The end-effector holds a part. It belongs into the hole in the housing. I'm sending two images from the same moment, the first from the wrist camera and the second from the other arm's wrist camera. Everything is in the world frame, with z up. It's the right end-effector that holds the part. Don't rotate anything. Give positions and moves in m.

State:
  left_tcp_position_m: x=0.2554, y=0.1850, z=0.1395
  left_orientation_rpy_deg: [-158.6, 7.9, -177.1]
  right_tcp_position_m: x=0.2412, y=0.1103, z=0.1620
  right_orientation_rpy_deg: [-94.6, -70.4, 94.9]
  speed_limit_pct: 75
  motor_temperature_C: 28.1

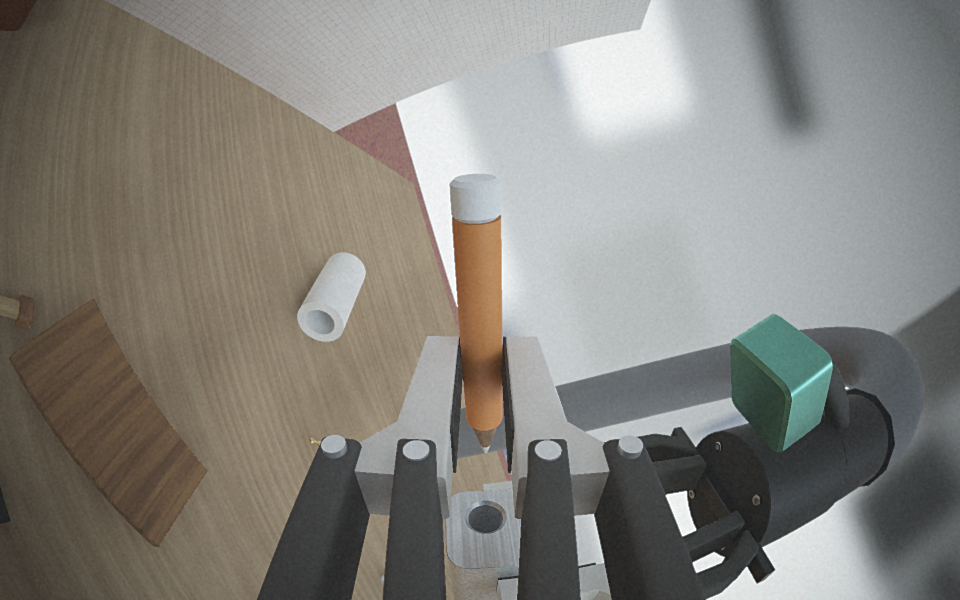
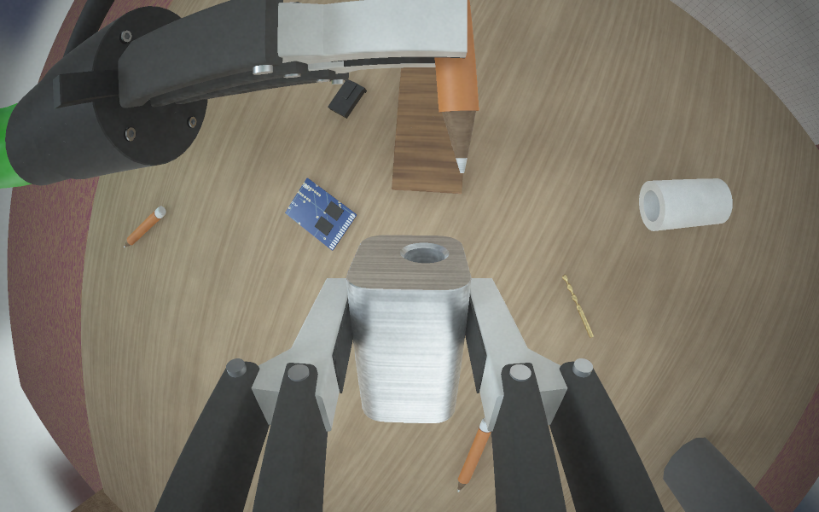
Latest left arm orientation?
[-158.6, 7.9, -177.1]
